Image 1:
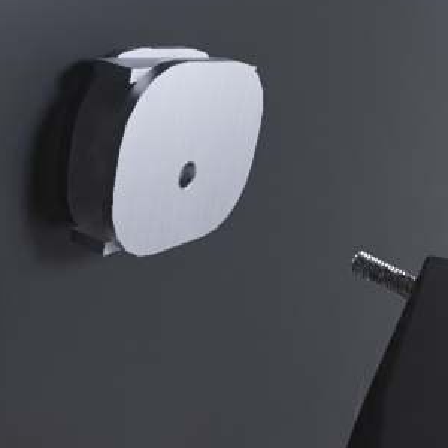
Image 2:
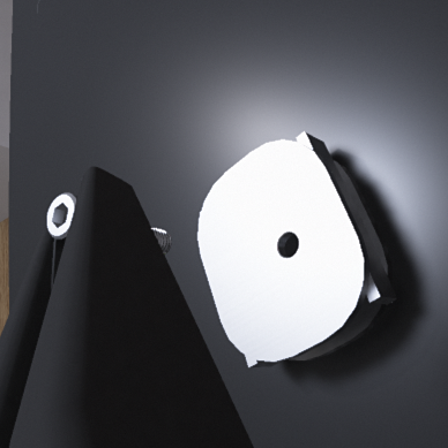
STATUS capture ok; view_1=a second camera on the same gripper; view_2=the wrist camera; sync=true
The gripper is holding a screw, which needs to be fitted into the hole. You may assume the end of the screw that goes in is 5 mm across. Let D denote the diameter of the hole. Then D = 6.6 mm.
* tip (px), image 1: (356, 261)
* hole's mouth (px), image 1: (187, 175)
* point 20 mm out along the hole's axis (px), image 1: (256, 201)
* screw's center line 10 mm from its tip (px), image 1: (398, 282)
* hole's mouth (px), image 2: (287, 244)
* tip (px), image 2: (162, 243)
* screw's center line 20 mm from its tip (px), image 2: (83, 221)
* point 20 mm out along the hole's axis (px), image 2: (240, 233)
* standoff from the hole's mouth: 50.3 mm
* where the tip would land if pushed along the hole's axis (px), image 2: (304, 271)
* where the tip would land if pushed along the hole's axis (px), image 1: (163, 187)
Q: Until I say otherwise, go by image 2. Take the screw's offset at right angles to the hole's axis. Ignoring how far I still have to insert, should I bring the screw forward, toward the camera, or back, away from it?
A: I should bring it back.
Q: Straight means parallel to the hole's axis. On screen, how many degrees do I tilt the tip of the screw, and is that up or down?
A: 2°, up
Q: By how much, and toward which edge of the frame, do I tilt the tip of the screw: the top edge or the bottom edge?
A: 2° toward the top edge
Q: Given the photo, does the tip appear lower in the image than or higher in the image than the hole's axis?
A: lower
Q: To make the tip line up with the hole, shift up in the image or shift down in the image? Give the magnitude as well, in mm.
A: up, 5.8 mm
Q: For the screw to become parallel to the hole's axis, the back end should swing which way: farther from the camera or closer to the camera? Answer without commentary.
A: farther
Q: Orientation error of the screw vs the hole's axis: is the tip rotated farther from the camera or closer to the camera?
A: farther
